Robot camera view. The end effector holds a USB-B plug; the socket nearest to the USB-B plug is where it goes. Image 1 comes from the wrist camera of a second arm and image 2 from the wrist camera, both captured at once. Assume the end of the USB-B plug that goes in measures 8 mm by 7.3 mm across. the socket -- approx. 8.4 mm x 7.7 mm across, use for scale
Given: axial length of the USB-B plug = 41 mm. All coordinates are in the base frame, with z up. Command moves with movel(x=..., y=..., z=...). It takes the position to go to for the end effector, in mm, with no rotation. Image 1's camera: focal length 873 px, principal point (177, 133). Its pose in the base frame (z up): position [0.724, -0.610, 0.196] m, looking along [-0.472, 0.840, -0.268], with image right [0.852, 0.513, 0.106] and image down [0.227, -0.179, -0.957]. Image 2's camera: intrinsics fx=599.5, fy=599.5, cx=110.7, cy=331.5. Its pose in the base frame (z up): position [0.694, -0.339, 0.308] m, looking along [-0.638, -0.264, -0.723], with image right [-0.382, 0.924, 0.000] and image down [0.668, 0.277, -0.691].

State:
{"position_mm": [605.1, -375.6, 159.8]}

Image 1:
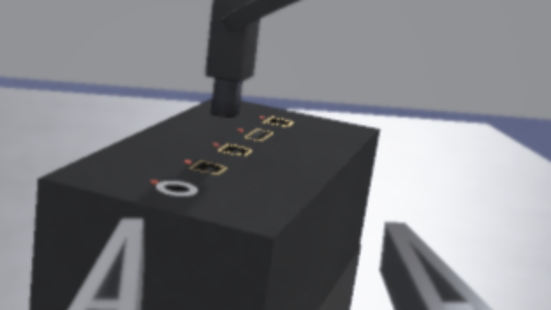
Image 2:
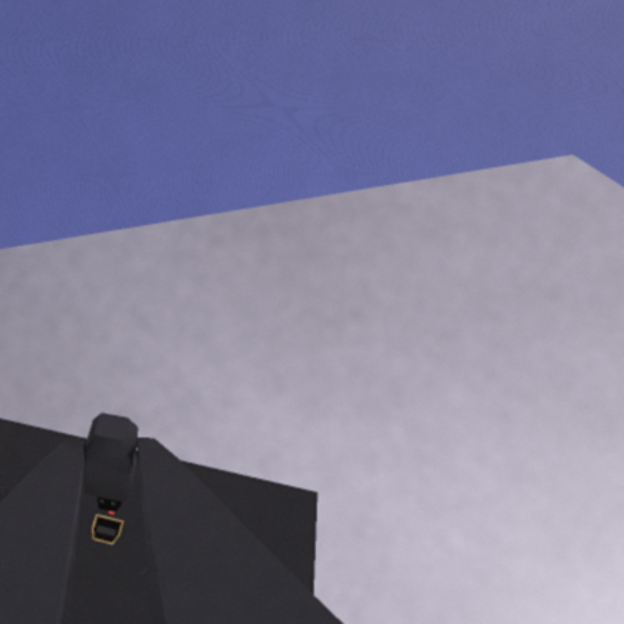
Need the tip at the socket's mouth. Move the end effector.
movel(x=609.8, y=-374.8, z=149.3)
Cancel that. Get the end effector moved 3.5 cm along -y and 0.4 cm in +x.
movel(x=609.1, y=-410.6, z=159.8)
